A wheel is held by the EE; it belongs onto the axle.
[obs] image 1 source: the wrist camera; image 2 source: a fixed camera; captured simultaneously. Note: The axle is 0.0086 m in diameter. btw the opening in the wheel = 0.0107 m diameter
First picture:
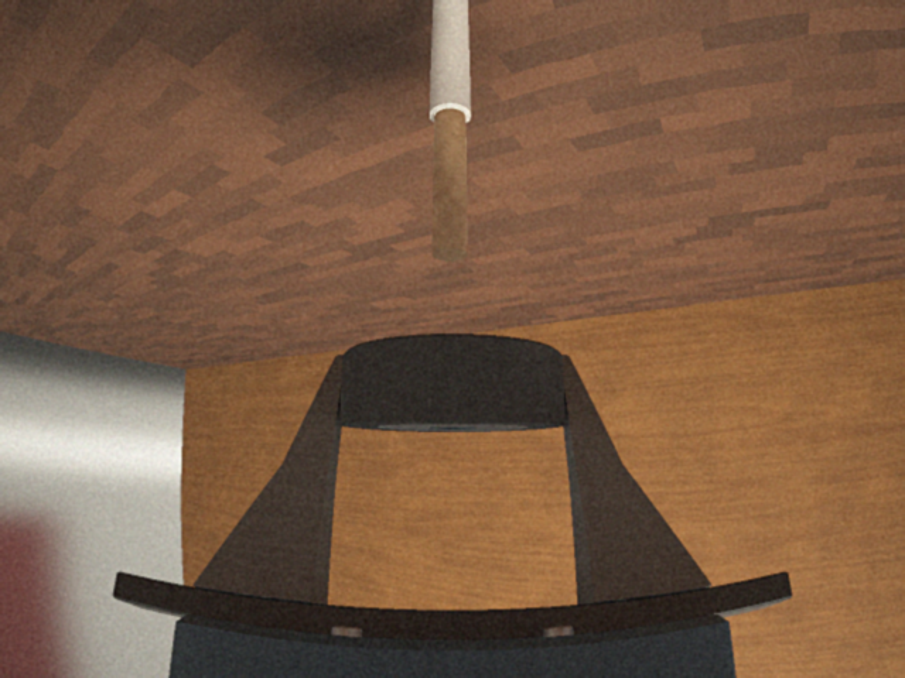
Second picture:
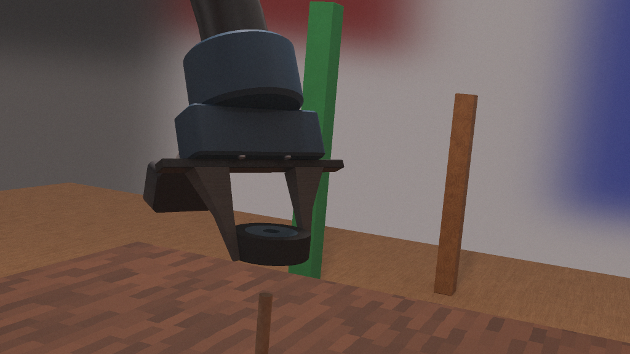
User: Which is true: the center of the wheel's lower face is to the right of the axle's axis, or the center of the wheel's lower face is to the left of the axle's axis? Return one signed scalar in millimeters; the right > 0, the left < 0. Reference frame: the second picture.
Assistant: 0

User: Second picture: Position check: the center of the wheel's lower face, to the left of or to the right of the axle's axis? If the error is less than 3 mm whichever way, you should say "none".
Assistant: none

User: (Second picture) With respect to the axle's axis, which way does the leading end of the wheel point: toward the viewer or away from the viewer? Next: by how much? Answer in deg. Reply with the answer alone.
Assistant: 0°
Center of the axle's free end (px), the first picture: (449, 254)
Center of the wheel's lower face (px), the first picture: (452, 357)
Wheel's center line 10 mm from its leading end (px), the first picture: (452, 401)
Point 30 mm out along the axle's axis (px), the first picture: (449, 379)
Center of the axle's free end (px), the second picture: (265, 294)
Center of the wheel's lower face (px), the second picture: (269, 255)
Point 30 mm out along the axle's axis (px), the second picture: (269, 248)
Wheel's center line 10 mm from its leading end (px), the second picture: (270, 240)
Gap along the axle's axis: 25 mm
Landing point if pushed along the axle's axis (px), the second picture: (266, 294)
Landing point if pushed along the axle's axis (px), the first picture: (452, 254)

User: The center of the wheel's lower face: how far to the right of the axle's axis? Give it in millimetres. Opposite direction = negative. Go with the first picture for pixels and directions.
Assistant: 1

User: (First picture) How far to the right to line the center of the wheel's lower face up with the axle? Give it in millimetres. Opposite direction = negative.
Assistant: -1
